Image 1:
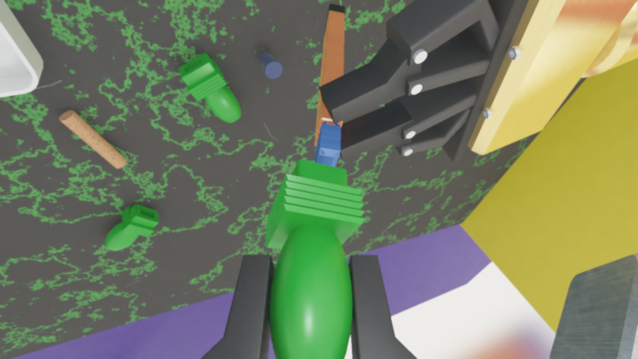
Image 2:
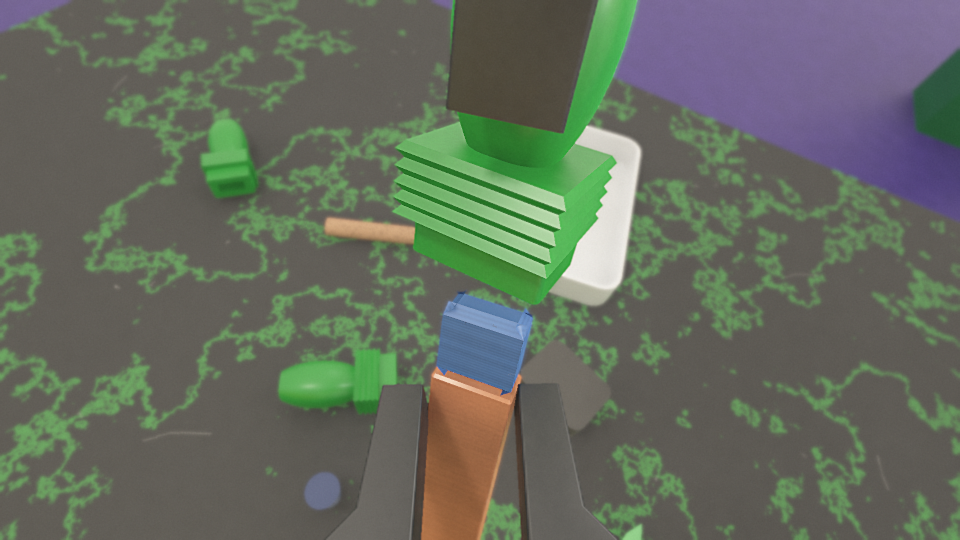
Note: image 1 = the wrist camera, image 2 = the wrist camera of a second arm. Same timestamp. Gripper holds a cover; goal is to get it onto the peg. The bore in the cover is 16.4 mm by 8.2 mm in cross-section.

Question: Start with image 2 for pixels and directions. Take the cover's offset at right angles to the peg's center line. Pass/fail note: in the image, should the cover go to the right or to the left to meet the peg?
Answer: To the right
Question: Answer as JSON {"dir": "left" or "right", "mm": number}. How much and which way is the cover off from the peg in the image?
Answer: {"dir": "left", "mm": 1.2}
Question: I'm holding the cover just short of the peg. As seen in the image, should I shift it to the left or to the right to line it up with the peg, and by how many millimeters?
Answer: To the right, 1.2 mm
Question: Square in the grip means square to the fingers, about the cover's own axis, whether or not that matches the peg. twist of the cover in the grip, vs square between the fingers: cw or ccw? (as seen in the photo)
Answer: cw
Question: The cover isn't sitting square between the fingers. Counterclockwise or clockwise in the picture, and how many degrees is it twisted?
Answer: Clockwise, 19°
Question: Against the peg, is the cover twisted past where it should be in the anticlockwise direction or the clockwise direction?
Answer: clockwise
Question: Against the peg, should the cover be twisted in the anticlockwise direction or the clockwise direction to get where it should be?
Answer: anticlockwise
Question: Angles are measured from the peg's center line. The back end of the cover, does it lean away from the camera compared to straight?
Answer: No
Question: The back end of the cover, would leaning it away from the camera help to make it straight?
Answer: Yes
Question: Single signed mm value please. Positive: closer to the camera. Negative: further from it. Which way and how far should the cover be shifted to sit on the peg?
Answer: 5.1
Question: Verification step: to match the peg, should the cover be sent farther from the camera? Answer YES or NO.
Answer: NO
